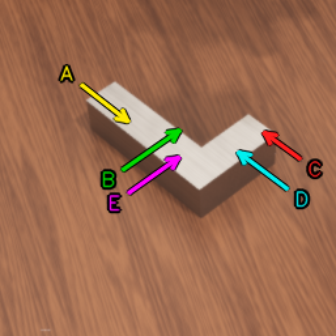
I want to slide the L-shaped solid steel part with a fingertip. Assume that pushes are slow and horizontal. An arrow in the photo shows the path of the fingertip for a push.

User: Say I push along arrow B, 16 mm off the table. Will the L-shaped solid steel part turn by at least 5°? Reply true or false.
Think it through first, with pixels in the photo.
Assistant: The push goes from [123, 169] to [178, 130].
In the photo, it goes mostly right.
The center of mass is at [179, 150].
The push's line passes above the center of mass.
Pushing right, above the center of mass, turns it clockwise.
Answer: true
